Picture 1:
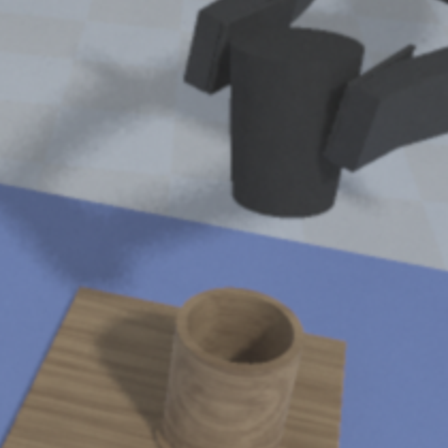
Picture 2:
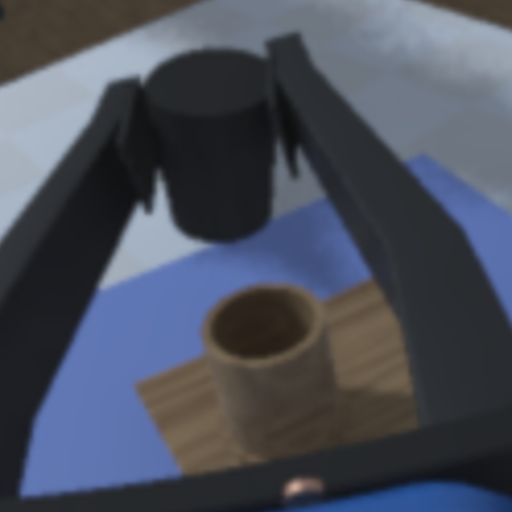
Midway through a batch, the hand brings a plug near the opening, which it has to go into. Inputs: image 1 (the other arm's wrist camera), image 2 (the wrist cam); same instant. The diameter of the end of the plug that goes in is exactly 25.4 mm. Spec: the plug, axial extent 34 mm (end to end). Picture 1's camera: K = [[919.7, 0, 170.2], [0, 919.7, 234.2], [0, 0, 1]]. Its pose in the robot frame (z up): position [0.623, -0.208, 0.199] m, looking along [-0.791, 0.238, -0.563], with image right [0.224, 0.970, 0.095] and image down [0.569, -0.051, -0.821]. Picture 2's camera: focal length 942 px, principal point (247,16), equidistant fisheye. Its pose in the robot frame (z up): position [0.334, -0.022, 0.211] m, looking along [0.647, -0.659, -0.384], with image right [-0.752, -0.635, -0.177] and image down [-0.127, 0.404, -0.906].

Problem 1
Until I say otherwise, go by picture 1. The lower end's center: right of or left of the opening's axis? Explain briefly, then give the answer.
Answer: Lower end at (283,196), opening at (240,327)
Gap along the axis ≈ 37.0 mm
Pushed straight in, it lands at (257,325)
Its miss has a component of 16.9 px right
Scale that way ≈ 4.18 px/mm
Offset = 16.9 / 4.18 = 4.0 mm
Answer: Right
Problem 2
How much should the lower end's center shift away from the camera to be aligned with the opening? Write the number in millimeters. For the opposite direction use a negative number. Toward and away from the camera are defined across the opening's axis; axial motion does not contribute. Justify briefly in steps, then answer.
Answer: Picture 1: lower end at (283,196), opening at (240,327)
Picture 2: lower end at (221,211), opening at (262,322)
Let g be the gap along the axis, d the offset away from picture 1's camera, and s the offset to the right in picture 1
s ≈ 4.0 mm
In picture 1 it looks 29.7 mm out along the axis: 0.77 g + 0.63 d - 0.01 s = 29.7
In picture 2 it looks 26.0 mm out along the axis: 0.75 g - 0.62 d - 0.21 s = 26.0
Solving: g = 37.2 mm, d = 1.7 mm
Answer: -1.7
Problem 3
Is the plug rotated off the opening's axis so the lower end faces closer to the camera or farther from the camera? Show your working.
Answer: If it were straight, the plug would be seen about 59° from end-on
It's seen about 66° from end-on
Its upper end leans 66 - 59 = 7° farther from the camera, so its lower end points closer to the camera
Answer: Closer
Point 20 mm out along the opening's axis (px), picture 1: (252,259)
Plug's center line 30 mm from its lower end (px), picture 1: (295,62)
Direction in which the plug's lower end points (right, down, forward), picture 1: [-0.03, 0.89, 0.45]
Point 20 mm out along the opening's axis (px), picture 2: (247,259)
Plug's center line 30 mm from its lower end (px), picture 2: (212,95)
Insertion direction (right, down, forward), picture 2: [0.18, 0.91, 0.38]
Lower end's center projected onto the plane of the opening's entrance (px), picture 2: (250,333)
